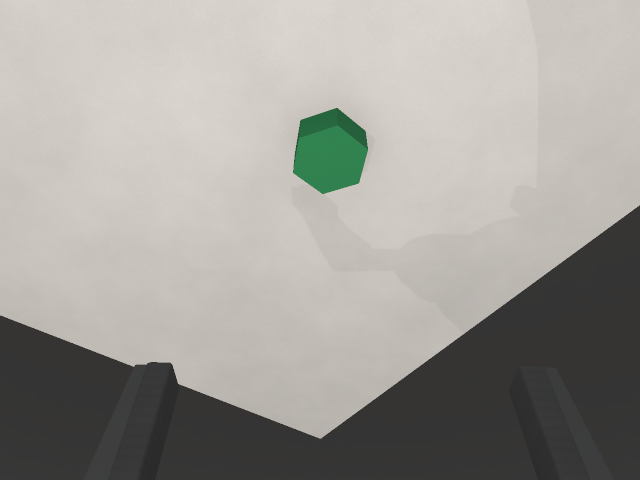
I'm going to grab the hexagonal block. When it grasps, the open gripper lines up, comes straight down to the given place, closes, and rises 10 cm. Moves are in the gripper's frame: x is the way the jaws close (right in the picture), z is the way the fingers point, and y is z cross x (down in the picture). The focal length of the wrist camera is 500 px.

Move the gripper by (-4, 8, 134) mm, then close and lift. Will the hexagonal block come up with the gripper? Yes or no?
Yes

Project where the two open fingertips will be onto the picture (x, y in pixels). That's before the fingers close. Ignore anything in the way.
(234, 154) and (419, 155)

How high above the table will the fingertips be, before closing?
8 mm

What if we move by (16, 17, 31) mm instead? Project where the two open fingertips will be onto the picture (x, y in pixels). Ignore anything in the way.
(255, 330) and (522, 332)

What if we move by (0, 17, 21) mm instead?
(201, 352) and (480, 354)
